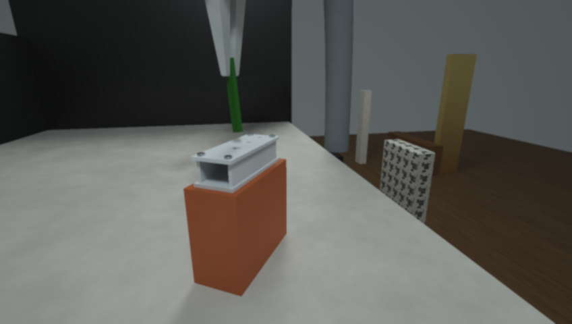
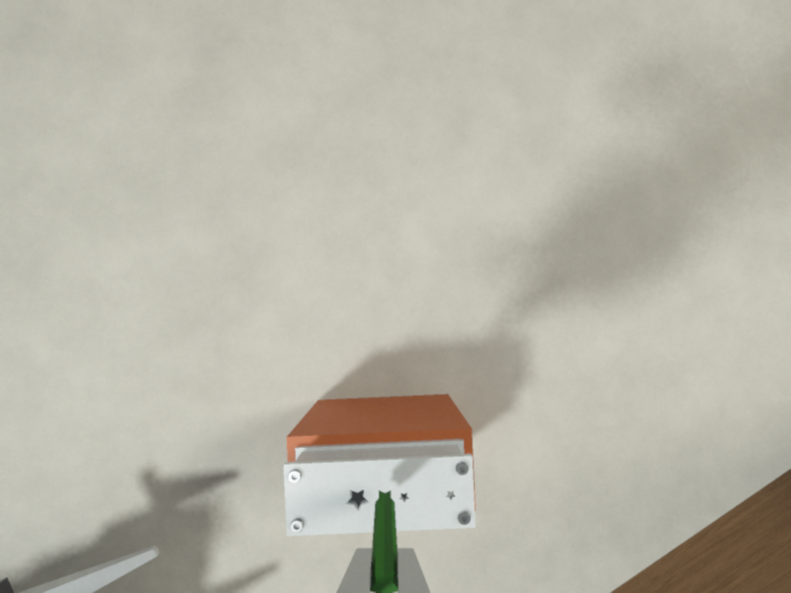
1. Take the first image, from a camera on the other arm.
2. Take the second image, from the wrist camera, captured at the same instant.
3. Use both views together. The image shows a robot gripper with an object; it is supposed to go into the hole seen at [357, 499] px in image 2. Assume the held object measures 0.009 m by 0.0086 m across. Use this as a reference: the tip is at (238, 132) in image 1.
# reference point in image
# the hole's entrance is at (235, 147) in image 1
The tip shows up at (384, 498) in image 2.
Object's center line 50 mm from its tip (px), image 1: (230, 73)
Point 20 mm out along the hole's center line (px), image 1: (234, 124)
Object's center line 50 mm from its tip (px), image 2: (384, 561)
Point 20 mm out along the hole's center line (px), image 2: (353, 522)
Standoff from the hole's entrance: 10.7 mm
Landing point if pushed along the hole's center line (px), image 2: (385, 487)
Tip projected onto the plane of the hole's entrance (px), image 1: (238, 143)
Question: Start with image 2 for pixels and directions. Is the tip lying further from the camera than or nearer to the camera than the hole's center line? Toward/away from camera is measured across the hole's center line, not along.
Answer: Nearer
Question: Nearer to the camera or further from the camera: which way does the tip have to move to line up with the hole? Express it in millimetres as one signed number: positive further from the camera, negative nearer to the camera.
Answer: 7.2
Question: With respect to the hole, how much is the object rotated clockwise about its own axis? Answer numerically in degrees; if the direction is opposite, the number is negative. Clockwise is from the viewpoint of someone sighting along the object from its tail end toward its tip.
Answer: 3
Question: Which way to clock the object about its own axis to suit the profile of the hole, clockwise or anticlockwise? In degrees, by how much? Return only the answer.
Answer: Anticlockwise, 3°
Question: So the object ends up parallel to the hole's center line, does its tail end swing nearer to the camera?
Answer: No
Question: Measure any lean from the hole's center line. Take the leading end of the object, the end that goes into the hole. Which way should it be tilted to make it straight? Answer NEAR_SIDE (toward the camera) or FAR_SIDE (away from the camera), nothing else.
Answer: NEAR_SIDE
